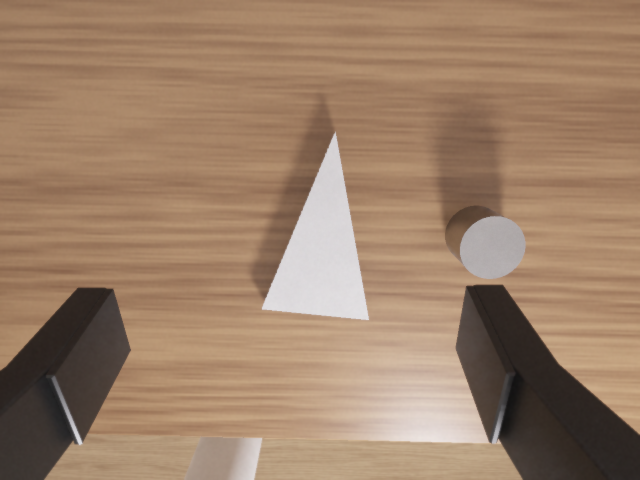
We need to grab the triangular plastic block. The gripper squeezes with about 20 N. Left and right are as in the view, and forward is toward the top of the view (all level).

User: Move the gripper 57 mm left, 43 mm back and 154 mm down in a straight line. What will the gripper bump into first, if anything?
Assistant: Nothing
